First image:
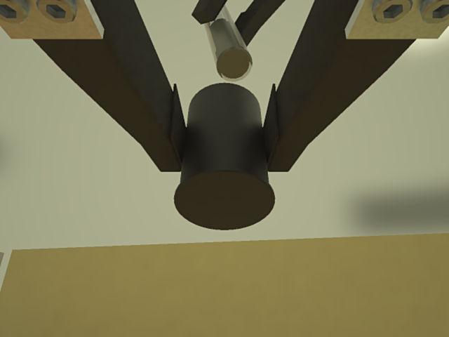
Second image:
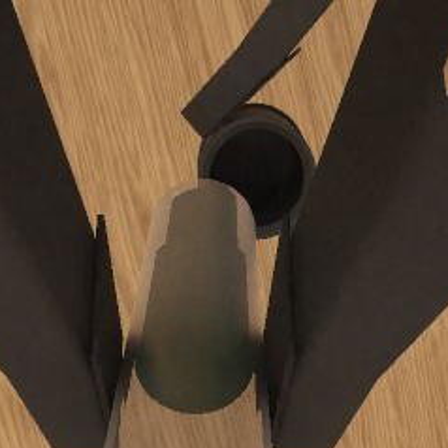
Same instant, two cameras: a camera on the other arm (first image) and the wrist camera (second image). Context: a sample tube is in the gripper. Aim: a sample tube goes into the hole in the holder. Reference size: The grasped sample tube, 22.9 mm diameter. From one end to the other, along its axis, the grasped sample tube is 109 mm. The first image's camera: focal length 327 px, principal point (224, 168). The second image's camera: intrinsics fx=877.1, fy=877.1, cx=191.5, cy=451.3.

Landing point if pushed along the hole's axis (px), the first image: (237, 132)
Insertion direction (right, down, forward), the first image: [0.00, 0.75, -0.67]
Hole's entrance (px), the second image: (256, 179)
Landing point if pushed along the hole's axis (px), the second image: (208, 192)

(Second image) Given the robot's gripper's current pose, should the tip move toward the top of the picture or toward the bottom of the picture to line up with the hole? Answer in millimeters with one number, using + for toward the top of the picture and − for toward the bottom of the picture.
+3

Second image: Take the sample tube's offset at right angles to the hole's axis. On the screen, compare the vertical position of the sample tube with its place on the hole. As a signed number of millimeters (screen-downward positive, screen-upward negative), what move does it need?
-3 mm
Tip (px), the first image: (234, 65)

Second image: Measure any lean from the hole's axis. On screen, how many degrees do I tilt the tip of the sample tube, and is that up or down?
11°, down

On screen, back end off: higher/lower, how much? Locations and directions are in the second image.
Lower, 11°

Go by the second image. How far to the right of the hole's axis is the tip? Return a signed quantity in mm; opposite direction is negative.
-13

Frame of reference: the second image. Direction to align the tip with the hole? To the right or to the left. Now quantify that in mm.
Right, 13 mm
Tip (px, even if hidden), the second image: (202, 229)
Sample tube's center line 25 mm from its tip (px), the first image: (228, 49)
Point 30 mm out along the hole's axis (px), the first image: (224, 77)
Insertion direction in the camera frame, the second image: [0.04, -0.40, 0.91]
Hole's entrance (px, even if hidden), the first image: (224, 113)
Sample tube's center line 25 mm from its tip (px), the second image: (199, 275)
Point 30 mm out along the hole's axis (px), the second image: (260, 194)
